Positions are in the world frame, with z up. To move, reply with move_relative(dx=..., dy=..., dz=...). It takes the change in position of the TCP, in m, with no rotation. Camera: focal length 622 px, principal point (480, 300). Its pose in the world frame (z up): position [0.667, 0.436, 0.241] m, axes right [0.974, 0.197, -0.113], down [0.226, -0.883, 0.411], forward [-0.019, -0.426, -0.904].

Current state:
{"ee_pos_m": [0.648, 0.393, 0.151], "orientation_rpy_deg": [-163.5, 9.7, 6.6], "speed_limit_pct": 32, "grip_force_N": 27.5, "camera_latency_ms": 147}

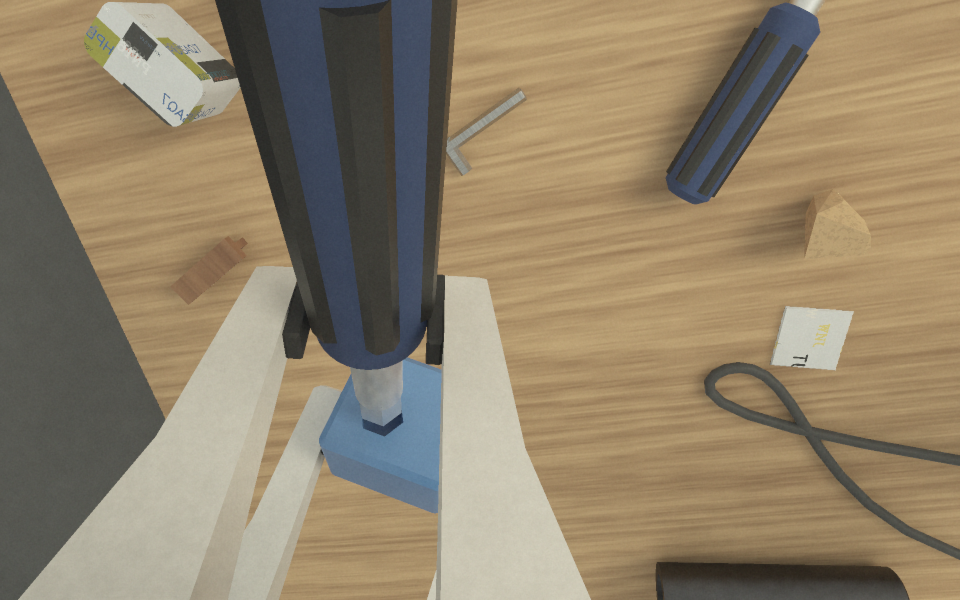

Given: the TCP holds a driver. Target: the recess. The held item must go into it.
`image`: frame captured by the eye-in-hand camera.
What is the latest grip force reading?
27.5 N
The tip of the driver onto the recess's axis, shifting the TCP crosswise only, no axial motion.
move_relative(dx=0.000, dy=0.000, dz=0.000)
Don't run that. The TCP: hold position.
move_relative(dx=0.000, dy=0.000, dz=0.000)
